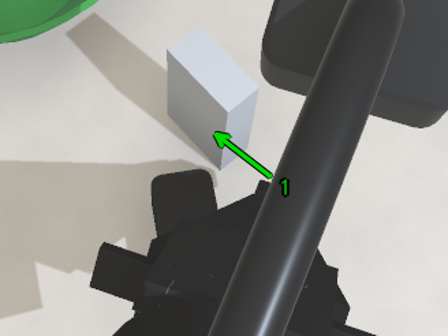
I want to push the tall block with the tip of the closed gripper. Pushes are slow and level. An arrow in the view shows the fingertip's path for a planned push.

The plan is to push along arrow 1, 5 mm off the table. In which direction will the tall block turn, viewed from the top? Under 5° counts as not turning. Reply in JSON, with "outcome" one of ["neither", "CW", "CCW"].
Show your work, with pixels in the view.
The push goes from (269, 176) to (216, 134).
In the view, it goes mostly left.
The center of mass is at (209, 102). Projected to the push's height, it's at (207, 127).
The push's line passes through the center of mass.
Pushing left, through the center of mass, slides it with almost no turn.
Answer: {"outcome": "neither"}
